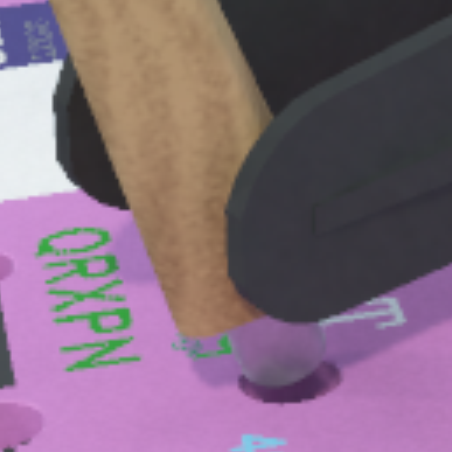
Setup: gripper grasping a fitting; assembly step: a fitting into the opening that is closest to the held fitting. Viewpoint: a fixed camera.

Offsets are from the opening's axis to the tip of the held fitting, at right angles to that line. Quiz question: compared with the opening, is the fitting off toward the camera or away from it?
Away from it

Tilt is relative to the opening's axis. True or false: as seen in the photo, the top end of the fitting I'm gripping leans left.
True

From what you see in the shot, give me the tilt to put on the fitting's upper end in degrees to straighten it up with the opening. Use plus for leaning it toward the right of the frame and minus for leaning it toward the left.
13°

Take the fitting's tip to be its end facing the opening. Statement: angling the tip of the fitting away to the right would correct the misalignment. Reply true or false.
false

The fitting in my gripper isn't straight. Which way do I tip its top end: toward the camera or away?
Away from the camera.

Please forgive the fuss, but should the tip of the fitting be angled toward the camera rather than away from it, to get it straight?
Yes
